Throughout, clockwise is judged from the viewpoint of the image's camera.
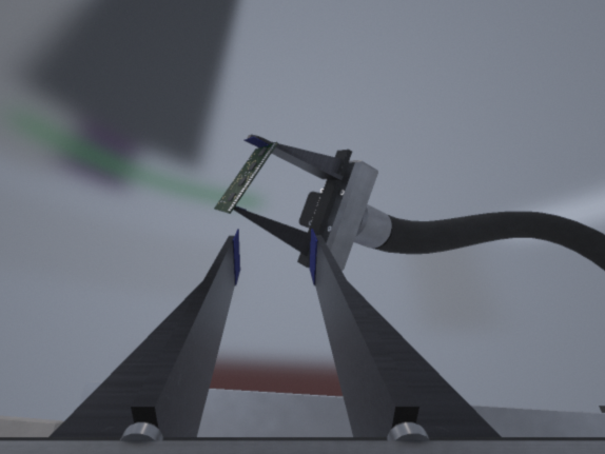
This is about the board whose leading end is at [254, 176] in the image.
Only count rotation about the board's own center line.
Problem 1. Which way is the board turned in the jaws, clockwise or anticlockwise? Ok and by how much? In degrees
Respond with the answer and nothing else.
16° clockwise
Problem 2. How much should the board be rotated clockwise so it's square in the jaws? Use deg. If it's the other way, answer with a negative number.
-16
